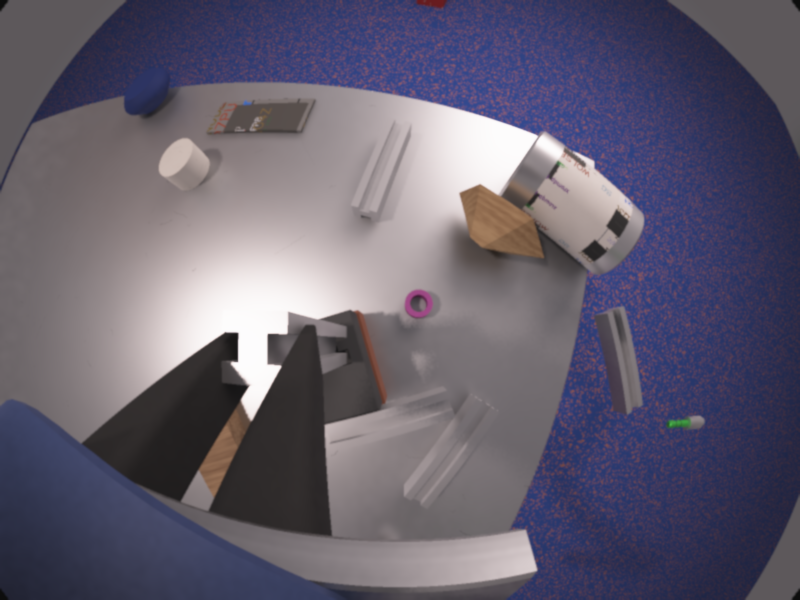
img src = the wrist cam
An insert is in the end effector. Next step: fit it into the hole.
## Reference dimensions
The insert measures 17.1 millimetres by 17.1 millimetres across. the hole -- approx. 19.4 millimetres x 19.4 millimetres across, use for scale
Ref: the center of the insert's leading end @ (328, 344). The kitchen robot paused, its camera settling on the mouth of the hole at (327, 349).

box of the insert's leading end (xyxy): [310, 326, 346, 363]
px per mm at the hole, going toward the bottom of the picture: 2.1
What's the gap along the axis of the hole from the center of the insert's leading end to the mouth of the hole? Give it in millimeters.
Hard to tell from nearly end-on: probably 1 to 17 mm. A side view would help.
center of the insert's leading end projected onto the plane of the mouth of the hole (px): (331, 344)
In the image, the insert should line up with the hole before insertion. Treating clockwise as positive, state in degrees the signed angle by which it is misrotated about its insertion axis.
+16.5°
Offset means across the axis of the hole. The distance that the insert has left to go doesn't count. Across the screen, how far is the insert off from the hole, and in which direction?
1.8 mm to the right
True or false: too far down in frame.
False
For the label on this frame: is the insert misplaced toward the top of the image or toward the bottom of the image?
Top
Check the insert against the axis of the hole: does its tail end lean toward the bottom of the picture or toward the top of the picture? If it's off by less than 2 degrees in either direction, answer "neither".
neither
